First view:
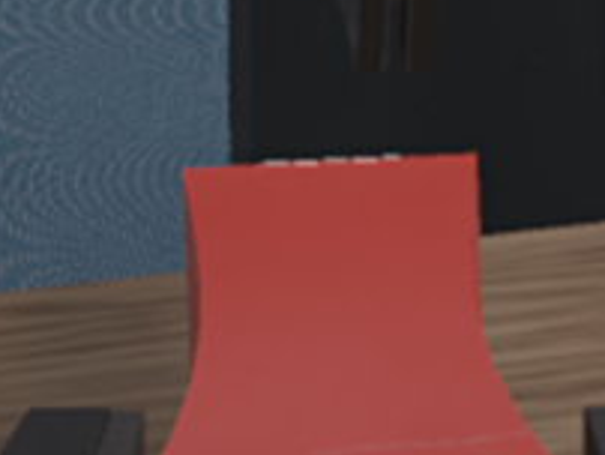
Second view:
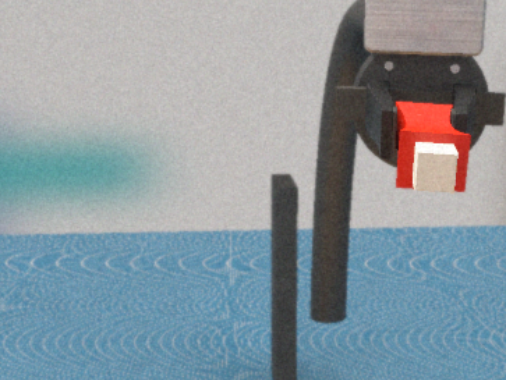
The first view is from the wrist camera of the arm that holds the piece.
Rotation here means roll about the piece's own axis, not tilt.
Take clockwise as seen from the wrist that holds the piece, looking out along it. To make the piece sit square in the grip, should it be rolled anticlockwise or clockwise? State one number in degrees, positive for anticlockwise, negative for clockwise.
-2
